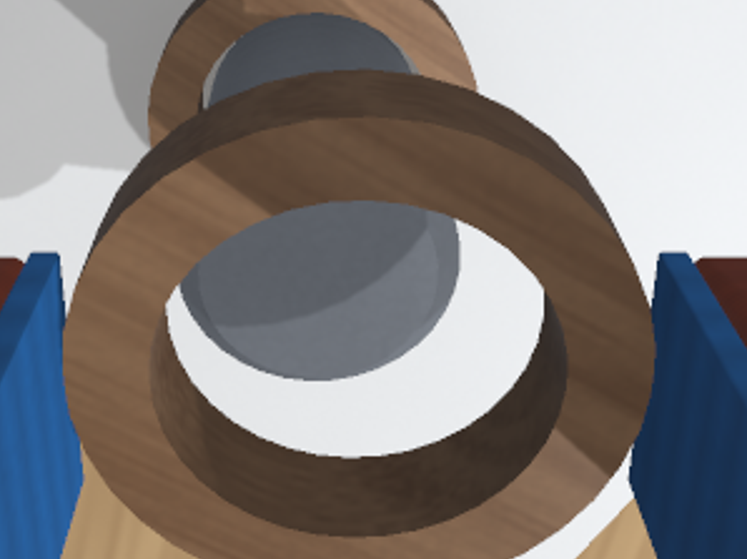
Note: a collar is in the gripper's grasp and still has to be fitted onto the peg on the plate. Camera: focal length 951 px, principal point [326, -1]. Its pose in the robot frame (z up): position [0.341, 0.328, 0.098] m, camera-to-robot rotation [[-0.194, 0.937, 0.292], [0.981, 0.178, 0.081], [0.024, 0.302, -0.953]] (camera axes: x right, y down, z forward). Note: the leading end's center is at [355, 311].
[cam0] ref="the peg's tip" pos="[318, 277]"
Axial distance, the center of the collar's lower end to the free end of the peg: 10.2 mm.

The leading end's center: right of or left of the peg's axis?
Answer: Right

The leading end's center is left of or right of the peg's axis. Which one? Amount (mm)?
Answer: 2 mm right

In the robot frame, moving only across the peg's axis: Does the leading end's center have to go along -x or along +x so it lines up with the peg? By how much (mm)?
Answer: 5 mm +x

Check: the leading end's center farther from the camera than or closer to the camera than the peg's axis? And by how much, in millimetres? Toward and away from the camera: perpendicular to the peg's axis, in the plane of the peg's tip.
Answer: 4 mm closer

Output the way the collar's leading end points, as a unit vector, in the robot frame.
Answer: [-0.05, 0.01, -1.00]

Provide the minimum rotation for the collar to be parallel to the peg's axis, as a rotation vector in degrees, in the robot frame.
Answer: [-1, -3, 0]

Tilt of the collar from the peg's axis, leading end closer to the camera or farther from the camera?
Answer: Closer

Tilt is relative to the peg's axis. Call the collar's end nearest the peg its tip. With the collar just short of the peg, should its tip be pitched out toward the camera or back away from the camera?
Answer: Back away from the camera

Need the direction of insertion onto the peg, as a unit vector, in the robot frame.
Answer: [0.00, 0.00, -1.00]

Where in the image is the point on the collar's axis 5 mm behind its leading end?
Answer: [357, 366]

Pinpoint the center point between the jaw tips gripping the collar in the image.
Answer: [357, 368]

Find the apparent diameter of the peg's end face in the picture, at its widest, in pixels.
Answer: 239

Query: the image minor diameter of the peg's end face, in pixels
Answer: 206

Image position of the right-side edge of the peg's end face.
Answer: [438, 270]

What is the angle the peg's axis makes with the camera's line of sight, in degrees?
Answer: 33.9

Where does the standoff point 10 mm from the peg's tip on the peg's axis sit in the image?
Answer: [321, 366]

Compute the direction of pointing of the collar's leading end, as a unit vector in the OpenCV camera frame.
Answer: [0.00, -0.34, 0.94]

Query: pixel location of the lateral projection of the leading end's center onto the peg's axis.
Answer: [321, 368]

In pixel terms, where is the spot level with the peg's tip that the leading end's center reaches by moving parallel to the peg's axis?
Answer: [347, 226]

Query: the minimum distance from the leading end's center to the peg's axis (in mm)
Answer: 5
